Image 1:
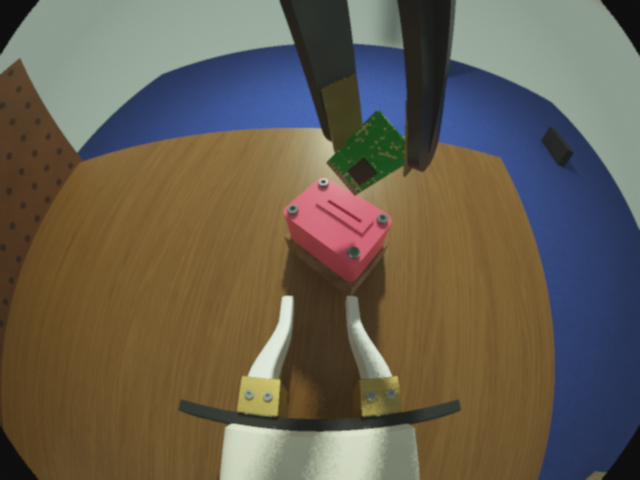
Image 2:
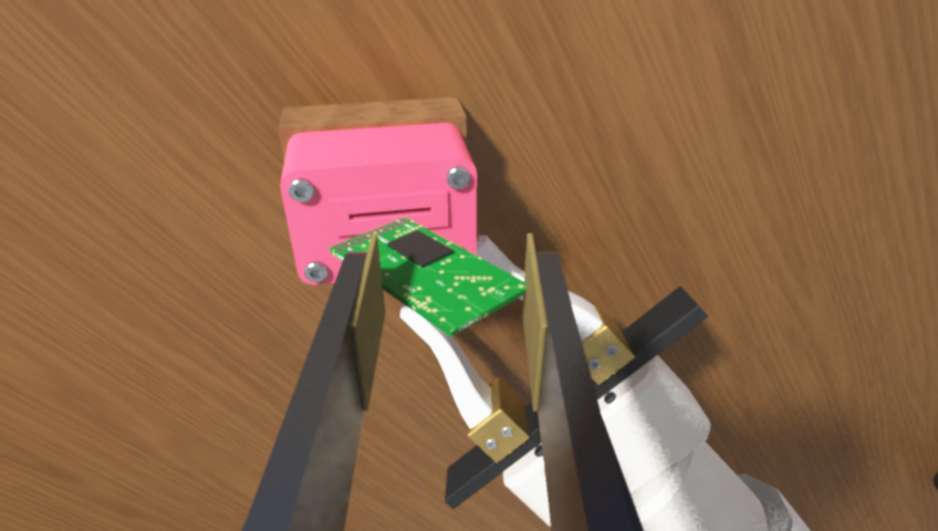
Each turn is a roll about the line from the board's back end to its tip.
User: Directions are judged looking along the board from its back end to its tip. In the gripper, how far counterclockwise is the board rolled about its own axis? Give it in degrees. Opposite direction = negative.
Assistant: 2
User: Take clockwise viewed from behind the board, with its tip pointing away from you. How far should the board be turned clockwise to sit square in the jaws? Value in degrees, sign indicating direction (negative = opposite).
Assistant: 2
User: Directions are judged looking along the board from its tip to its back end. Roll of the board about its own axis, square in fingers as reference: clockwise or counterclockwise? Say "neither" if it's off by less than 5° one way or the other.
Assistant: neither
